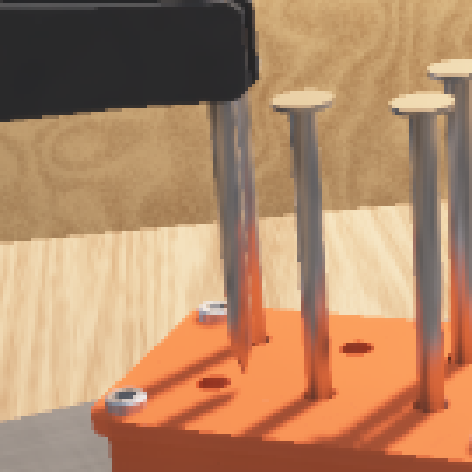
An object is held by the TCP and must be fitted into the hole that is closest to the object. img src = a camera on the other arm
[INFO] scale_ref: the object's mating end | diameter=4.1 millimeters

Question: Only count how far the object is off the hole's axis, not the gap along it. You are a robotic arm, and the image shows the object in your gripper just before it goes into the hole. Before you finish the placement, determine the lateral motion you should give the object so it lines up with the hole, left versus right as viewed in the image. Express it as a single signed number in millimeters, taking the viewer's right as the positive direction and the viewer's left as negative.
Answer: -5 mm

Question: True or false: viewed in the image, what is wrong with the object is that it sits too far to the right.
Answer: True

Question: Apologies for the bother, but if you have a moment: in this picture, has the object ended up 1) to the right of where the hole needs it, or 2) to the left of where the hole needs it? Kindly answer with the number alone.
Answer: 1

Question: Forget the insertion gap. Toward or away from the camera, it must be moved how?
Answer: Away from the camera

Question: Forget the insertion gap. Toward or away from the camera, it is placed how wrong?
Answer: Too much toward the camera

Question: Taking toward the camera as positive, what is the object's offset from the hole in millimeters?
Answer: 2 mm
